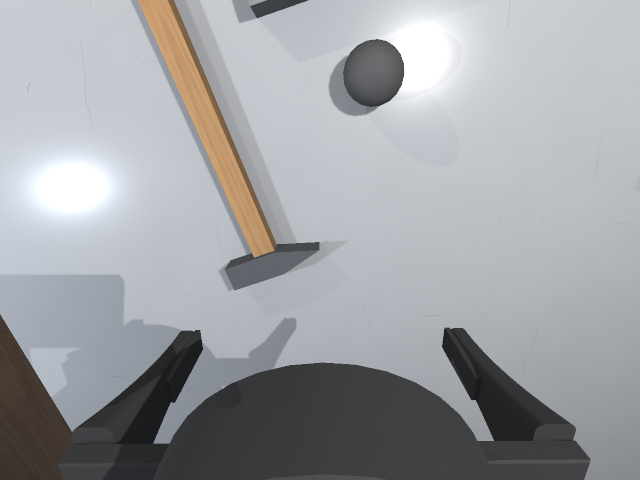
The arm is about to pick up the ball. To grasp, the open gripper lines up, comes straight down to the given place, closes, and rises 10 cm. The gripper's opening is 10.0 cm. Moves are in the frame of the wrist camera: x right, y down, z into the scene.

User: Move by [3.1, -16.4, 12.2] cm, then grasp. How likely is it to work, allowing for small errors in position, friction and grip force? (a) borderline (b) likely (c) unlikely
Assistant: b
